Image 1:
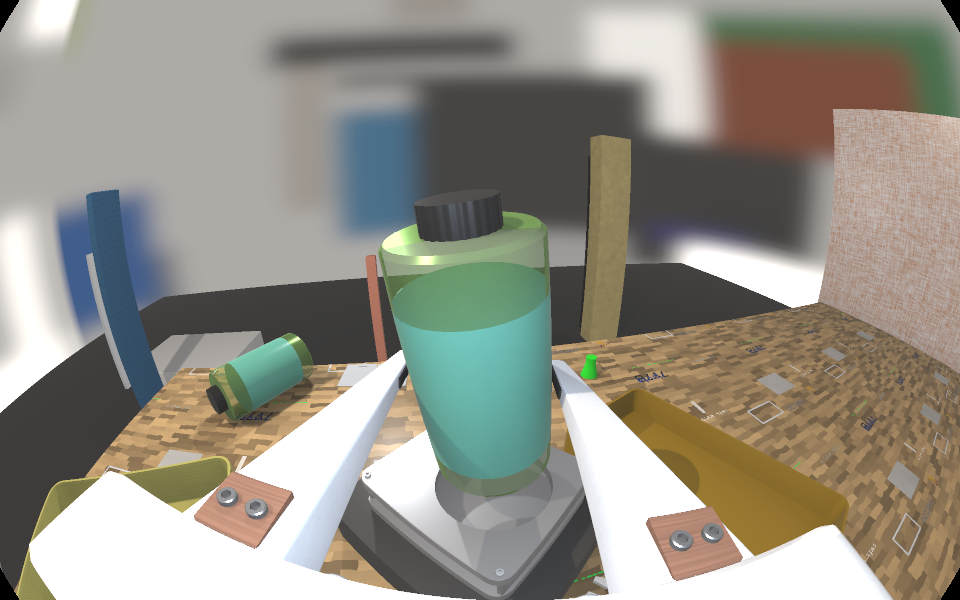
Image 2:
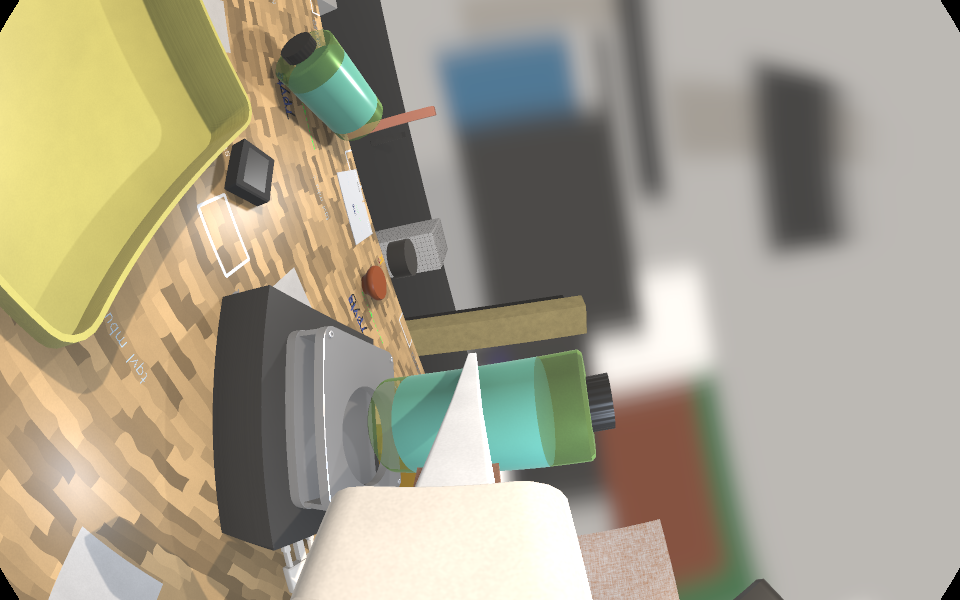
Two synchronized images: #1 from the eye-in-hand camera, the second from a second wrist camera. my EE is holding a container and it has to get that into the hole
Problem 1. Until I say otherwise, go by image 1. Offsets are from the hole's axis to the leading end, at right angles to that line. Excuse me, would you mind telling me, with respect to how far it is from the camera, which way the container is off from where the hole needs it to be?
Too far from the camera
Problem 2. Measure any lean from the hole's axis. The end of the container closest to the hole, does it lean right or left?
It leans right.
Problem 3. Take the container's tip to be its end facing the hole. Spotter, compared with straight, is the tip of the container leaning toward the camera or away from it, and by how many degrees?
Away from the camera, 7°
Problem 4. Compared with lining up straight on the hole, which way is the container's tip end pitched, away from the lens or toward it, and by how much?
Away from the lens, 7°
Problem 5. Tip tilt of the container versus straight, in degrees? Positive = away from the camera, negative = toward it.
+7°
